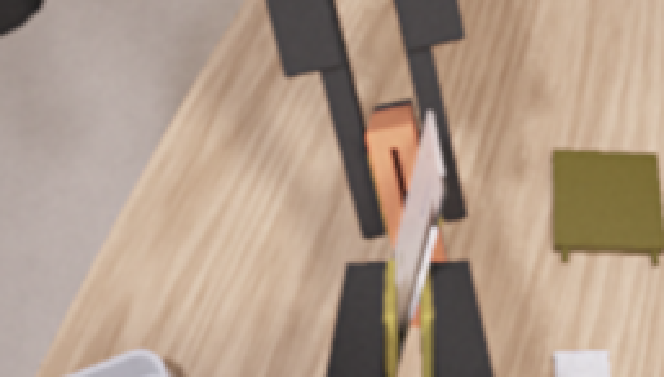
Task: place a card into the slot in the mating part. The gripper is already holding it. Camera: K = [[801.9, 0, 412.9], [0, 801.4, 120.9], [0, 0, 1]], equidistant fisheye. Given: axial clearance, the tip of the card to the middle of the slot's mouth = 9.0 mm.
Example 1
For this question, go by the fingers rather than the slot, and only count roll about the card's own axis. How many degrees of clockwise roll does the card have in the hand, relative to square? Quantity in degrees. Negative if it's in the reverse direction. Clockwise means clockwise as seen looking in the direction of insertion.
14

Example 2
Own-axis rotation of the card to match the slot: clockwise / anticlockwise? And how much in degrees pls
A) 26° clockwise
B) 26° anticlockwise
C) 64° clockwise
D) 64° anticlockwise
B

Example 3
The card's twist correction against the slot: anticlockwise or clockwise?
The twist correction is anticlockwise.

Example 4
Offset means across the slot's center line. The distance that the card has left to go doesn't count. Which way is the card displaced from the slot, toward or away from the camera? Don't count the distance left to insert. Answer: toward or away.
toward

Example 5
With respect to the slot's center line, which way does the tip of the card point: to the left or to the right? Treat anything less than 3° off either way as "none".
none

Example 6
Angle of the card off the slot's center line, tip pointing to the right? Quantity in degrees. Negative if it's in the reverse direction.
0

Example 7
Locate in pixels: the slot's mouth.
(412, 231)

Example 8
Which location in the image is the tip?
(408, 196)

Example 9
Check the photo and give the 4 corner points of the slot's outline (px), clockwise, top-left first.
(388, 148), (397, 146), (435, 308), (426, 310)

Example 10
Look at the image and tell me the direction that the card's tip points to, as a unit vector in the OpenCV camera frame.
[-0.01, -0.19, 0.98]

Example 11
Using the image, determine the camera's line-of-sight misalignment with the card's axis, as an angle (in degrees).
16°

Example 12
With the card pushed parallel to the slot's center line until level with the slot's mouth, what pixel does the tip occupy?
(408, 188)

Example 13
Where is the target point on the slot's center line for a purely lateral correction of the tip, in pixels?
(412, 240)
